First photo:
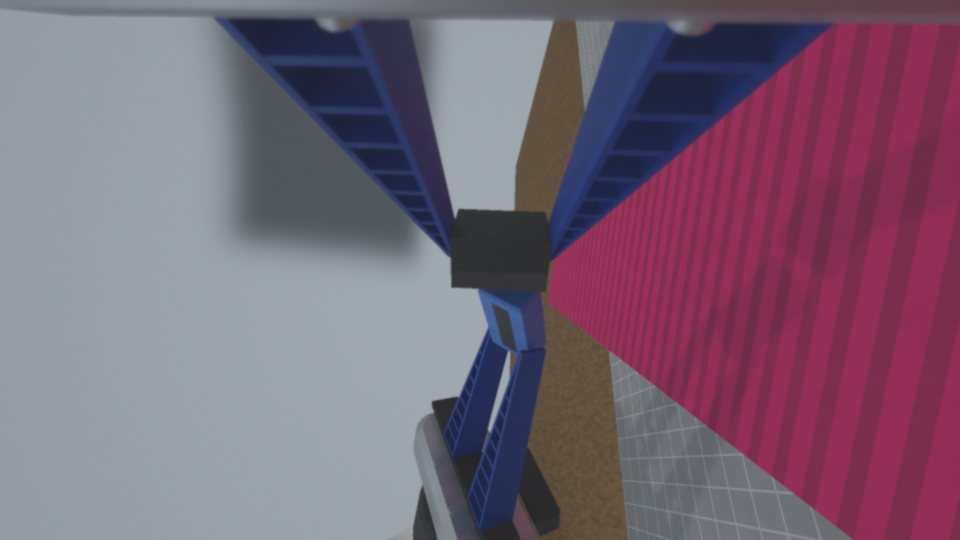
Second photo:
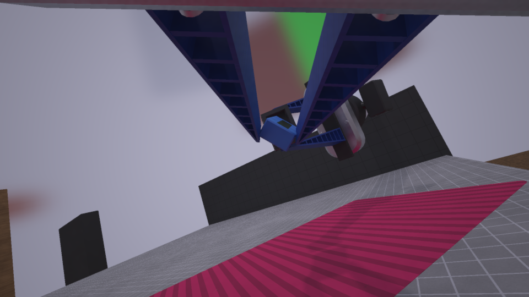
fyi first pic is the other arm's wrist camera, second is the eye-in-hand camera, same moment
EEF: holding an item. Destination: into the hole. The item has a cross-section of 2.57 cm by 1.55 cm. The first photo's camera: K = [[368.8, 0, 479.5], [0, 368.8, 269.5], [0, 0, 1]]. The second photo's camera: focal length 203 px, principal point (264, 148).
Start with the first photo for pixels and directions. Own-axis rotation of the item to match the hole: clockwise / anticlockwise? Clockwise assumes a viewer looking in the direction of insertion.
Clockwise
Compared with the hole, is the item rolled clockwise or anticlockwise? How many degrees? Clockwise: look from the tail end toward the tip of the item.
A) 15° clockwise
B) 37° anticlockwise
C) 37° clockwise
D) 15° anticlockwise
B
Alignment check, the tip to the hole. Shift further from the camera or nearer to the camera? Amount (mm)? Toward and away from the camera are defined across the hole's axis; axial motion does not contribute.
Further, 0.6 mm
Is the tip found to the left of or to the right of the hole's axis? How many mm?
Right, 4.7 mm
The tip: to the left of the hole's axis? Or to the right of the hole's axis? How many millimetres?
Right, 4.7 mm
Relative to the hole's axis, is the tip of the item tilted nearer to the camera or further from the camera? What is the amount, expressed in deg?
Nearer, 16°
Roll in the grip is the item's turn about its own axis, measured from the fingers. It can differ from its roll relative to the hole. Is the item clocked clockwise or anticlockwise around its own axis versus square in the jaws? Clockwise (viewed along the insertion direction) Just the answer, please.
Clockwise
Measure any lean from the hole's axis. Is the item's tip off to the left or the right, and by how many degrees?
The left, 10°
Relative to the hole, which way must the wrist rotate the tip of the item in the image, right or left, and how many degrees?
Right, 10 degrees
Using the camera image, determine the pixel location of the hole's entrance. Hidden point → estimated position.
(498, 271)
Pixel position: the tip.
(508, 289)
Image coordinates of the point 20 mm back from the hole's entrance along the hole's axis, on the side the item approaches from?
(497, 306)
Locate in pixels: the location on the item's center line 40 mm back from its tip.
(517, 336)
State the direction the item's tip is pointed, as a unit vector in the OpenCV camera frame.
[-0.19, -0.68, -0.71]
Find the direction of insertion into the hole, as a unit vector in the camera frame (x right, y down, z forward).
[0.02, -0.85, -0.52]
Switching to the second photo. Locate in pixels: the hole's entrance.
(281, 126)
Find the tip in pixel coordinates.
(284, 129)
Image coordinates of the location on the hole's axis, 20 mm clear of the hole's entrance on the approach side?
(282, 122)
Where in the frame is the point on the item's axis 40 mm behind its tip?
(277, 134)
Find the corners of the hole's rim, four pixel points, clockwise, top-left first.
(266, 117), (284, 109), (296, 136), (277, 144)
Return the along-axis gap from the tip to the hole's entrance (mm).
8.9 mm
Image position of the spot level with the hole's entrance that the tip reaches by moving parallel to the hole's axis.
(283, 130)
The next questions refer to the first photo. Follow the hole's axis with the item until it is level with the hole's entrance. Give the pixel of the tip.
(509, 272)
